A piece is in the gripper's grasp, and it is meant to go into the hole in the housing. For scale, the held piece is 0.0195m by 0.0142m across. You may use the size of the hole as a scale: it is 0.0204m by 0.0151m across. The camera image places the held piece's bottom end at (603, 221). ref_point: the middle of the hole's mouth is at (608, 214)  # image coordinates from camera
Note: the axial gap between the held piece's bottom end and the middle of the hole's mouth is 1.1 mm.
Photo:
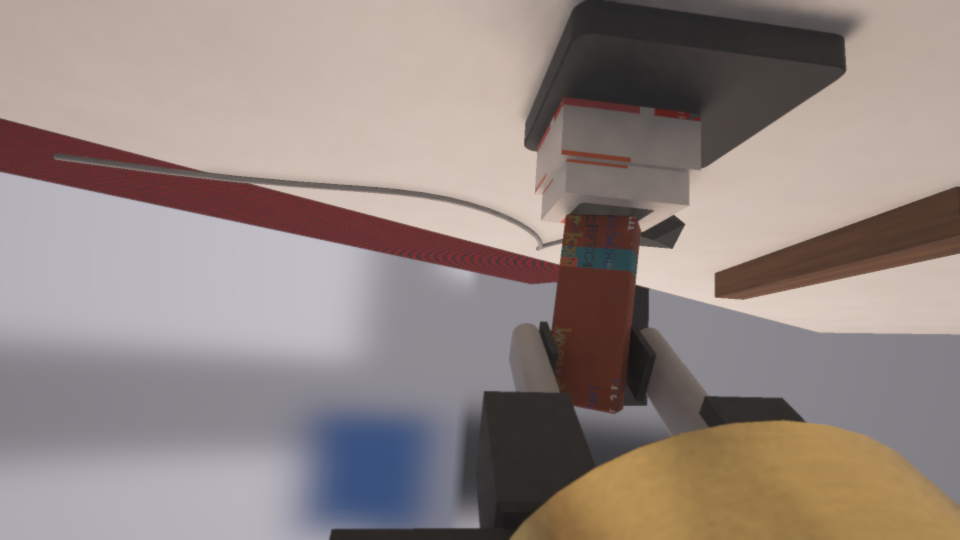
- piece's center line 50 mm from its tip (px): (584, 398)
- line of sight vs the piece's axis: 74°
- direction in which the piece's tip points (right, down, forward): [0.15, -0.98, 0.15]
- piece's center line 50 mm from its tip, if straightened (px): (598, 400)
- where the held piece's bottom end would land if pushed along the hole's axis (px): (604, 217)

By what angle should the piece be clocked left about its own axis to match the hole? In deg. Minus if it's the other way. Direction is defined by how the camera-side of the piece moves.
-29

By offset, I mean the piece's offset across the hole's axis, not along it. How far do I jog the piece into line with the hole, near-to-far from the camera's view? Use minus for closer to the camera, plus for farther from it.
-3.8 mm

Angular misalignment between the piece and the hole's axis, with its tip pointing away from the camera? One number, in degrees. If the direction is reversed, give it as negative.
0

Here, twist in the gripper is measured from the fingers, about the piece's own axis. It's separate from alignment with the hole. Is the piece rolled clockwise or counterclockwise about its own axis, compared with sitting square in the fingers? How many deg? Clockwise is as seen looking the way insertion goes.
counterclockwise, 29°

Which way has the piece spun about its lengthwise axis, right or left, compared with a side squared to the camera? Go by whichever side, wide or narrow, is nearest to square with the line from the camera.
left

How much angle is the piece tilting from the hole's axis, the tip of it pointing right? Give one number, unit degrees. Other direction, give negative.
4

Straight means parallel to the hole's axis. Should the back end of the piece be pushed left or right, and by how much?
Right, 4°
